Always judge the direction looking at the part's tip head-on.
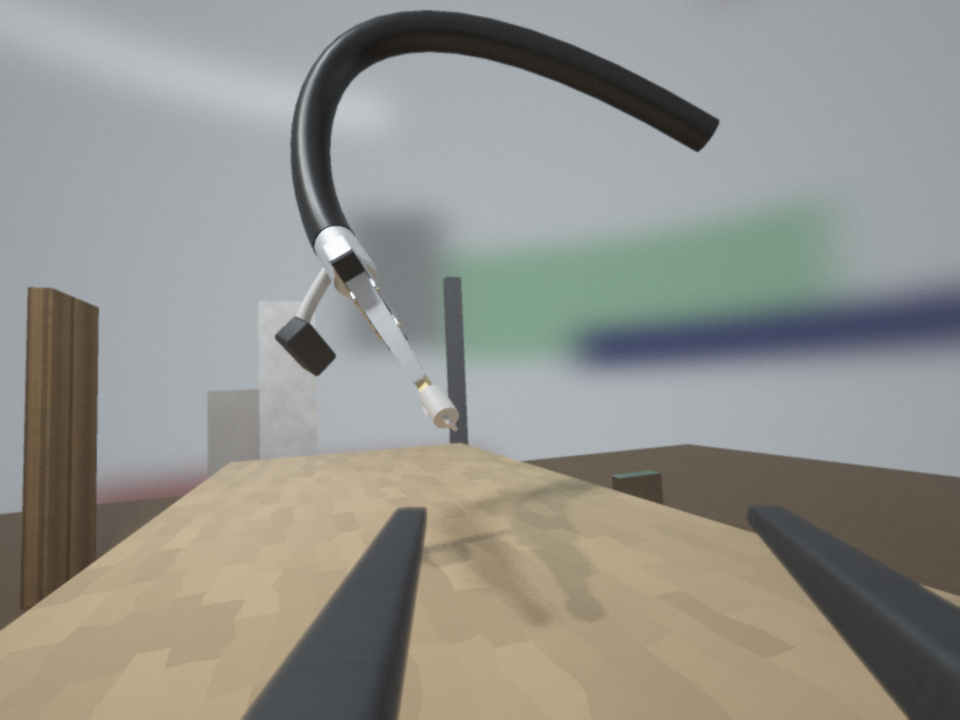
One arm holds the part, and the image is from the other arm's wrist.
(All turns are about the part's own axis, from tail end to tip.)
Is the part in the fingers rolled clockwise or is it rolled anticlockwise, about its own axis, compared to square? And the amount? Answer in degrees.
Anticlockwise, 11°
